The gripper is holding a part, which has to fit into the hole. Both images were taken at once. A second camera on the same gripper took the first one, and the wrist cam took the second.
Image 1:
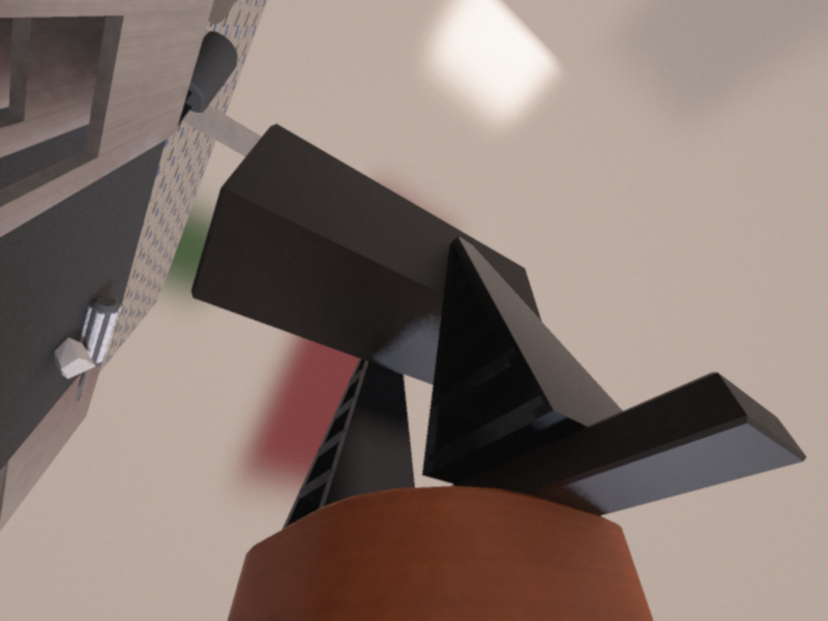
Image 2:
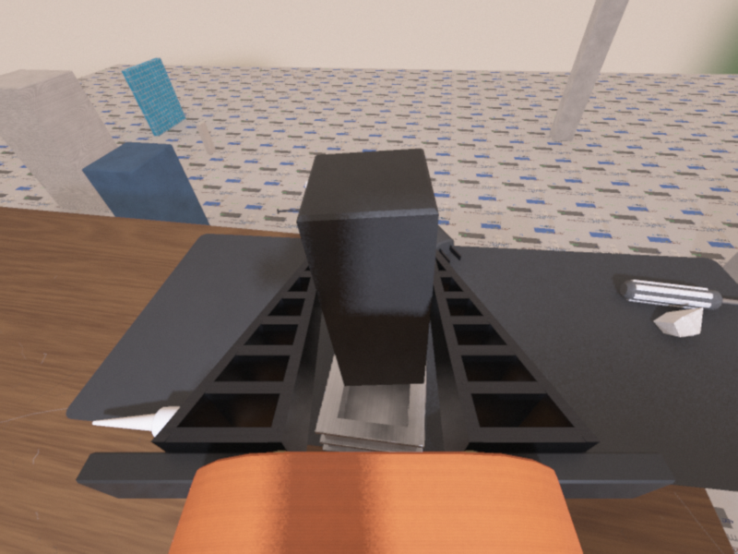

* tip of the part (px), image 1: (231, 206)
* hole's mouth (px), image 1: (57, 109)
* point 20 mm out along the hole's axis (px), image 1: (154, 159)
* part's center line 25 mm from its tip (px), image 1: (314, 245)
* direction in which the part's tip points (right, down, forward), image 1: [-0.84, -0.39, -0.39]
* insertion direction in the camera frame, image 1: [-0.81, -0.41, -0.41]
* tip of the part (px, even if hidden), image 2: (383, 350)
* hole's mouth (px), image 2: (376, 388)
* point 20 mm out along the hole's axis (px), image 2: (375, 372)
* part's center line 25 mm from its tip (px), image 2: (380, 323)
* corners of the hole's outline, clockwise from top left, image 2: (350, 355), (411, 361), (407, 427), (337, 418)
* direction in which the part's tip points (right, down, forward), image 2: [0.07, 0.71, 0.70]
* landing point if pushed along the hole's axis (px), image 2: (384, 384)
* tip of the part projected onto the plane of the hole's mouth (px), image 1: (64, 122)

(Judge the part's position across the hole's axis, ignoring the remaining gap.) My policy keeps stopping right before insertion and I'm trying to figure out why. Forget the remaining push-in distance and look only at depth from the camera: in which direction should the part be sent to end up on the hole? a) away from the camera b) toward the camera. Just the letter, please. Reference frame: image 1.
b

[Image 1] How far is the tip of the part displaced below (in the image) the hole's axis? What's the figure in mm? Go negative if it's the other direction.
2.0

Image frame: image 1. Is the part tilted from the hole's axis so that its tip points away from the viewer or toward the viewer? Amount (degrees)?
1° away

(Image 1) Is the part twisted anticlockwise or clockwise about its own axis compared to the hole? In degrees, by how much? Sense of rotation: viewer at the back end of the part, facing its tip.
8° anticlockwise

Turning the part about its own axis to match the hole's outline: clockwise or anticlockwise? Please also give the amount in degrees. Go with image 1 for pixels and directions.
8° clockwise

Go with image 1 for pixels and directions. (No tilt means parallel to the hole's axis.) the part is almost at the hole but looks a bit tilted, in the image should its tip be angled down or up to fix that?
its tip should be angled up.

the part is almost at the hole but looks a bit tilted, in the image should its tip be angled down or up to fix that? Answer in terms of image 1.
its tip should be angled up.
